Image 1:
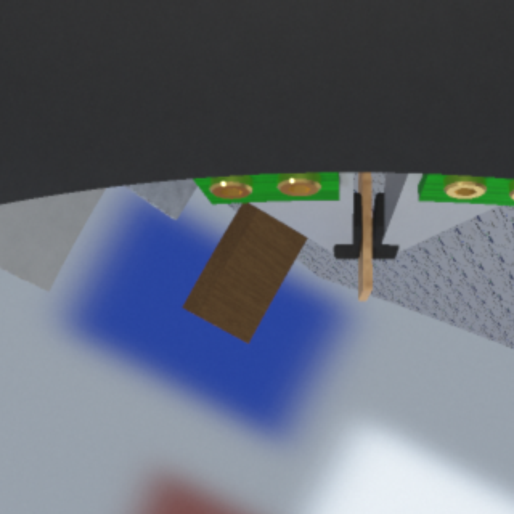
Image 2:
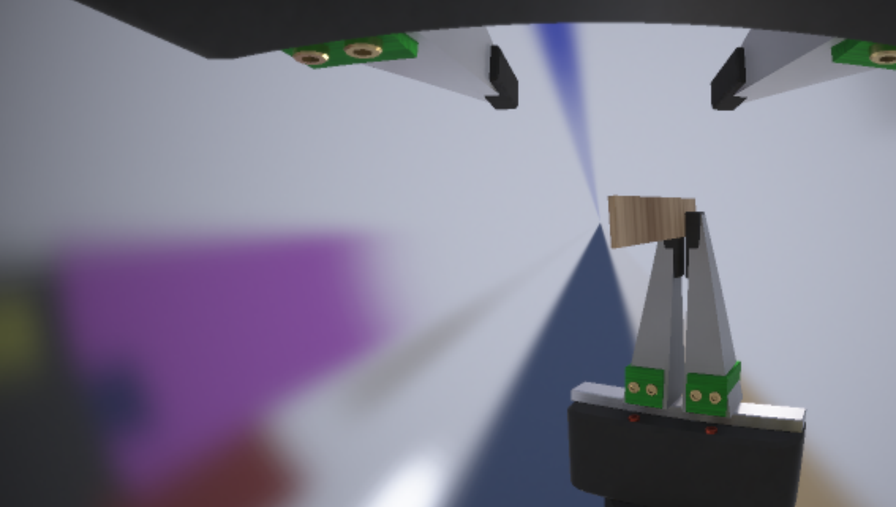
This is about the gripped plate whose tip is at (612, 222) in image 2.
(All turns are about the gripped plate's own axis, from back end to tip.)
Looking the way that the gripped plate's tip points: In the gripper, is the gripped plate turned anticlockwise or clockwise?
Clockwise
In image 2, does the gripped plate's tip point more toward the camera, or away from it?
Toward
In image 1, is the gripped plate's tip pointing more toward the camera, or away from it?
Away
